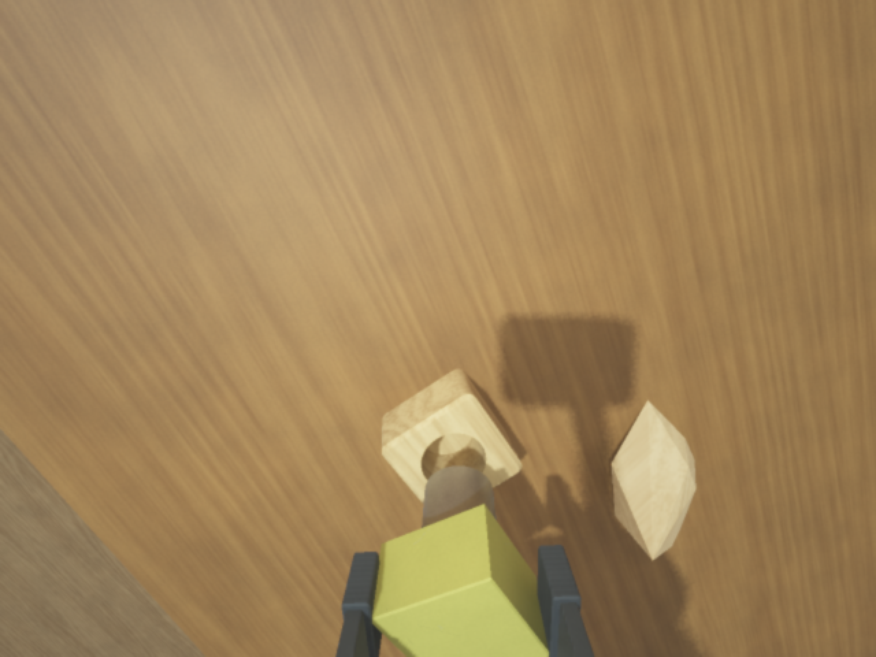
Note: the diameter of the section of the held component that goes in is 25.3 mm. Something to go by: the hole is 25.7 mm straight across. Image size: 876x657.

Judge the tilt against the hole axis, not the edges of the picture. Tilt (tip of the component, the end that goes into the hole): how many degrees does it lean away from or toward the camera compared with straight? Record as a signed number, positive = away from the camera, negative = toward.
-5.6°
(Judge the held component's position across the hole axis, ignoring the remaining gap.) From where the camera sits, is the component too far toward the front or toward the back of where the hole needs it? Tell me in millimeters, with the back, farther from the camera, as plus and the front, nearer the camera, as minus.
+5.5 mm
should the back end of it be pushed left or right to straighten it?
right
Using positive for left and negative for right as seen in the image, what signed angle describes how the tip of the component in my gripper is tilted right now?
-9.4°
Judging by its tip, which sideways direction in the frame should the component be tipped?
Left
